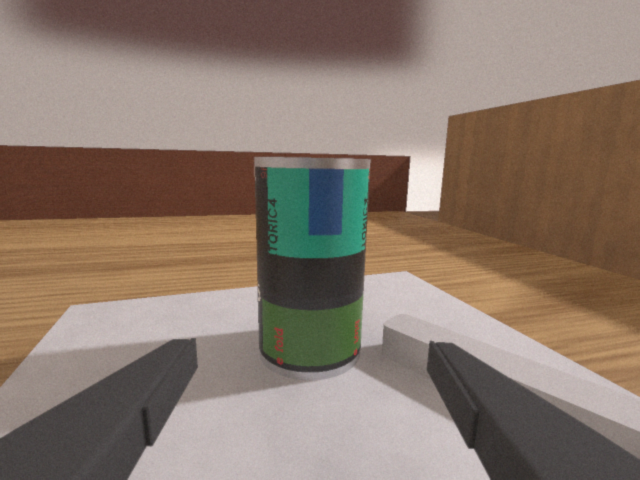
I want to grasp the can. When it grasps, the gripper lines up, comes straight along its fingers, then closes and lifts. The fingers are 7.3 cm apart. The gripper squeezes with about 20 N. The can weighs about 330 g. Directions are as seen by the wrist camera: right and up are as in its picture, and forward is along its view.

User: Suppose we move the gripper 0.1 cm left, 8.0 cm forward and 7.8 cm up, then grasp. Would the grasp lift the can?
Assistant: Yes
